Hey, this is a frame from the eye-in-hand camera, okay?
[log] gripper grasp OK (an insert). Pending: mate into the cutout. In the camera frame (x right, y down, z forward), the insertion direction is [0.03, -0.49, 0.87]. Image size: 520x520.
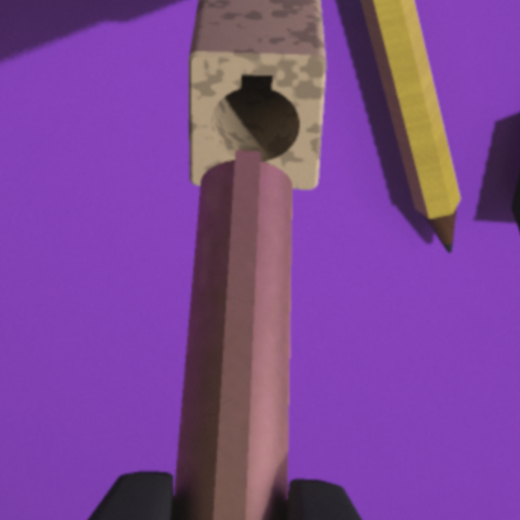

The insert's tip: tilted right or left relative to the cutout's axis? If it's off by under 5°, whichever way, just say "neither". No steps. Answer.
neither

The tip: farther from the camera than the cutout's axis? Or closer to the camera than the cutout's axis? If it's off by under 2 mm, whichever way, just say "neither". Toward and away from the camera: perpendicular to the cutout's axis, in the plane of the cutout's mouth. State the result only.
Closer

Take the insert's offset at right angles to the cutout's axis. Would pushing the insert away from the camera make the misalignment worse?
No
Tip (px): (246, 183)
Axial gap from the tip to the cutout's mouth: 16.5 mm
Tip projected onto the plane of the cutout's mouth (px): (250, 97)
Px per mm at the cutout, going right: 8.7

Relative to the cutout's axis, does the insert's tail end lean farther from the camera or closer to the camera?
Farther

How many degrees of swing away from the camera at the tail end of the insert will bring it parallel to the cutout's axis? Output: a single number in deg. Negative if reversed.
-21.5
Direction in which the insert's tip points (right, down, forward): [0.05, -0.77, 0.63]

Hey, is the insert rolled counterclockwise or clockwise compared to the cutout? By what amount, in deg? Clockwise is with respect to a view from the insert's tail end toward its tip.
1.0° clockwise
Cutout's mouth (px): (255, 125)
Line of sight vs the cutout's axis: 32.3°
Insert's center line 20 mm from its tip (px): (236, 379)
